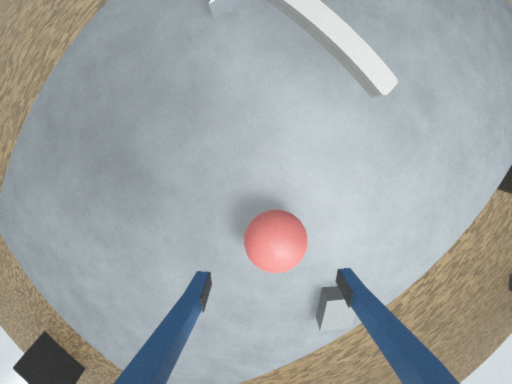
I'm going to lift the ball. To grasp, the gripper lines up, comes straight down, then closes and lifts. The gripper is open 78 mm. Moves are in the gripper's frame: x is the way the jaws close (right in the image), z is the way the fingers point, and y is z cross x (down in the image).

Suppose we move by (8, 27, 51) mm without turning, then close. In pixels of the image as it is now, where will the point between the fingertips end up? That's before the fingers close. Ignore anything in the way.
(279, 269)

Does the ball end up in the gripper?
No.
